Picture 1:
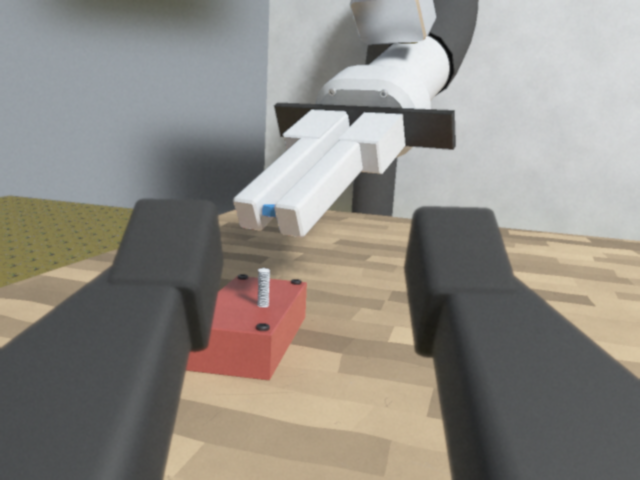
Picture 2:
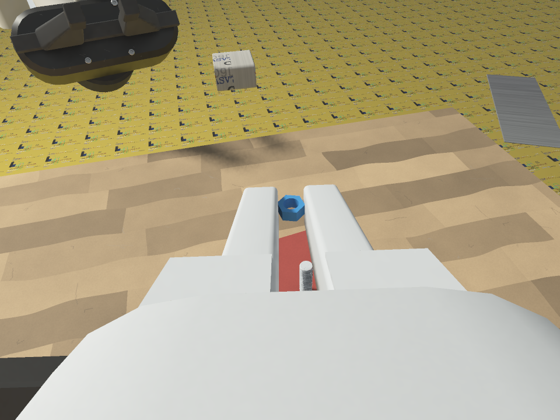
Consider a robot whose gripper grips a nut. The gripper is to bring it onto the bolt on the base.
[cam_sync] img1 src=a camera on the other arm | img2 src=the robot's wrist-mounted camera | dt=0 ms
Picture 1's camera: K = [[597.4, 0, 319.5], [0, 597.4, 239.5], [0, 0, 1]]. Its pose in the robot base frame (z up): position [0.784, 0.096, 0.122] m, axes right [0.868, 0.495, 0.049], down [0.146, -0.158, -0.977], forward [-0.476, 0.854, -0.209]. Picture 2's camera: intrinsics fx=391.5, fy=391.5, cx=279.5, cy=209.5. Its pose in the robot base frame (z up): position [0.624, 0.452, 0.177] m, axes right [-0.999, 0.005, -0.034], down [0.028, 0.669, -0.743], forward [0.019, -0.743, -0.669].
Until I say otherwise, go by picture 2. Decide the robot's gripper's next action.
Tilt the nut's back end 2 degrees to the far side, pivoting on its leading end. Move the nut 6 mm right and 3 mm to the near side. Then guide it straight on.
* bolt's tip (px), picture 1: (263, 270)
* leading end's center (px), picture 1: (272, 215)
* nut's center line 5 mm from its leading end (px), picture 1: (273, 205)
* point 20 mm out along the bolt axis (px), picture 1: (265, 231)
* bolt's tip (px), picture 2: (306, 265)
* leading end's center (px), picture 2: (291, 212)
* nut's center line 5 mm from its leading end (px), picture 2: (291, 203)
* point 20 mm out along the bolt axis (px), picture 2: (306, 233)
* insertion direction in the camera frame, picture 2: [0.03, 0.74, 0.67]
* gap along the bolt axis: 29 mm
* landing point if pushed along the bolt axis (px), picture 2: (292, 260)
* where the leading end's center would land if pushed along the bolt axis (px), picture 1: (270, 273)
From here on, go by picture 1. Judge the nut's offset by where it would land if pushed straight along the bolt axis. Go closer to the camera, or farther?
Farther.
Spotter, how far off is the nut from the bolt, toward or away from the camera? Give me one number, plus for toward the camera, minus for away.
+6 mm
